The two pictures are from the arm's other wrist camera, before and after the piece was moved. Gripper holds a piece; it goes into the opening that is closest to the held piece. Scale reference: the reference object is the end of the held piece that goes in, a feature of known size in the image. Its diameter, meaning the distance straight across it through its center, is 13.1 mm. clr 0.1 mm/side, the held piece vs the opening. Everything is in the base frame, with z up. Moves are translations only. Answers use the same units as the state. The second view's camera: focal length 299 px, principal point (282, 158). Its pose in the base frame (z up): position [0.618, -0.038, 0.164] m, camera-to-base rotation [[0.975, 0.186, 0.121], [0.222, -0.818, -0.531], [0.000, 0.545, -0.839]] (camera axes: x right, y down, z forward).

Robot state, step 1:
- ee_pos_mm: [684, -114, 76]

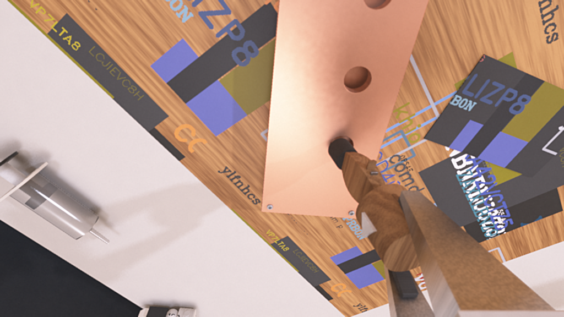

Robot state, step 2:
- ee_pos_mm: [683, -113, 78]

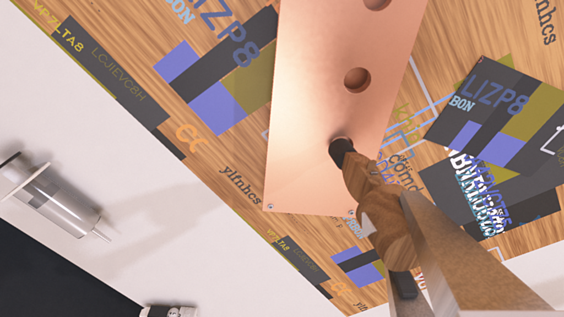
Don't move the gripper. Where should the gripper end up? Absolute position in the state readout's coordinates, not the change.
[683, -113, 78]
